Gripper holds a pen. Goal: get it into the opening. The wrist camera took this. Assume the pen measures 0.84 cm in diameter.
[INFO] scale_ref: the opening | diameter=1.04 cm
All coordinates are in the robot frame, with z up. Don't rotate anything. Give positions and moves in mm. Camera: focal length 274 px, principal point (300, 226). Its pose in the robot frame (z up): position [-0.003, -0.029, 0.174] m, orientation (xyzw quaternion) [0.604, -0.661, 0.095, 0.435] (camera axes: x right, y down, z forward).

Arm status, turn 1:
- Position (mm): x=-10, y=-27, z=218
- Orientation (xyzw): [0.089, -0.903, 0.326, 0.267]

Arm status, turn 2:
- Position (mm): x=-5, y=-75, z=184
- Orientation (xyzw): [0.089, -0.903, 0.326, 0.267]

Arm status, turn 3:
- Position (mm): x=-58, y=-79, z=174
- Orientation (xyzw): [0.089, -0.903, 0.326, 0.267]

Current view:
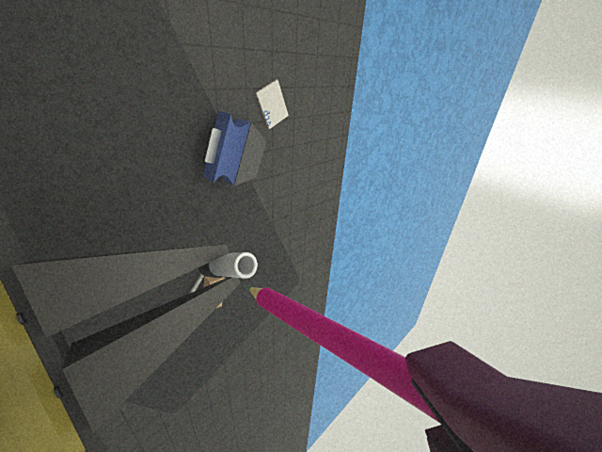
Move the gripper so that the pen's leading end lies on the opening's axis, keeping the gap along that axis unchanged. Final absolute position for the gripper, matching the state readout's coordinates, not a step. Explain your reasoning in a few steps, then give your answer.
Now at x=-58, y=-79, z=174
Move by x=6, y=-12, z=-4
x: -58 + 6 = -52
y: -79 - 12 = -91
z: 174 - 4 = 170
So: x=-52, y=-91, z=170

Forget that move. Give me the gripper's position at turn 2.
x=-5, y=-75, z=184

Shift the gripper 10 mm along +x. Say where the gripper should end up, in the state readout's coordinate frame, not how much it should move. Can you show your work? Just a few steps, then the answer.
Now at x=-58, y=-79, z=174
Move by x=10, y=0, z=0
x: -58 + 10 = -48
y: -79 + 0 = -79
z: 174 + 0 = 174
So: x=-48, y=-79, z=174
